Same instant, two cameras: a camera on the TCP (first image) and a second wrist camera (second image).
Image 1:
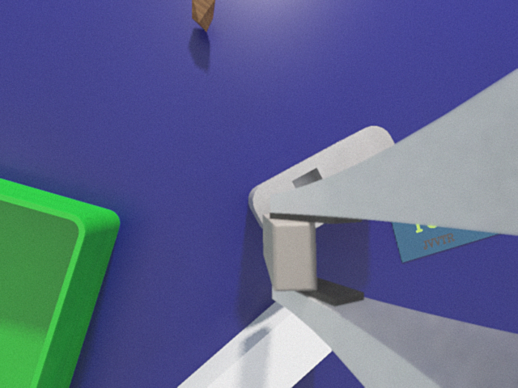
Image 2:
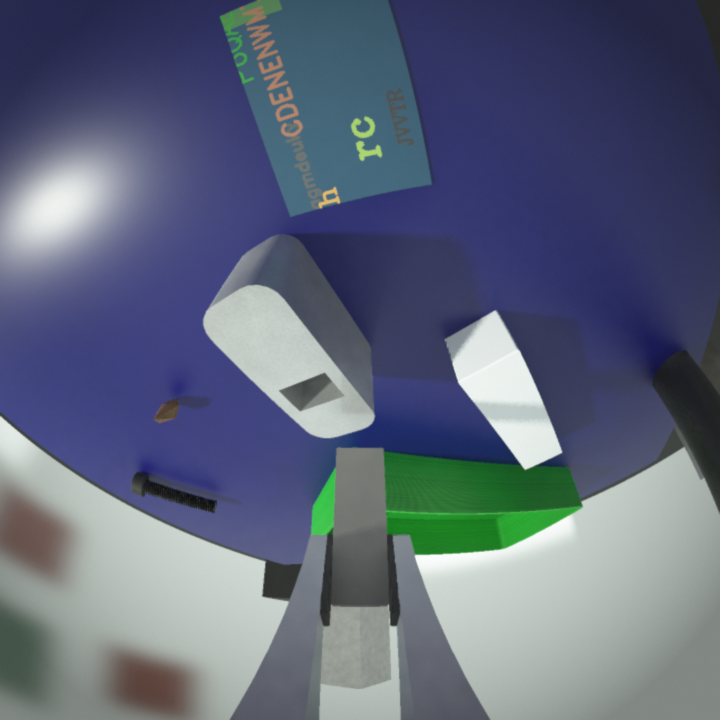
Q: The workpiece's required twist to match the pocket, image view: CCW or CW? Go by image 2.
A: CCW

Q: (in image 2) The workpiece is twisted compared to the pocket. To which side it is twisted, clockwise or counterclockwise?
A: Clockwise

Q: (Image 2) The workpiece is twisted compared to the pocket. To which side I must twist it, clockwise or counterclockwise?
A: Counterclockwise

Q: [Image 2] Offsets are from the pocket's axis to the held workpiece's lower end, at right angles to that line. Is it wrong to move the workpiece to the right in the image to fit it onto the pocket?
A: Yes

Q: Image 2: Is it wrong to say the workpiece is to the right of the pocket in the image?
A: No

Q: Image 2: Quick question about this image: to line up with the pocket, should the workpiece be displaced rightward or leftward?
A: It should be displaced leftward.

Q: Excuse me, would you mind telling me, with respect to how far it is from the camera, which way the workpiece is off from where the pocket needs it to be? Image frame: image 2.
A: Too far from the camera

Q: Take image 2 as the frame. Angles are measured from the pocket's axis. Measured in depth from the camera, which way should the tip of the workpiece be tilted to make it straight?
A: Away from the camera
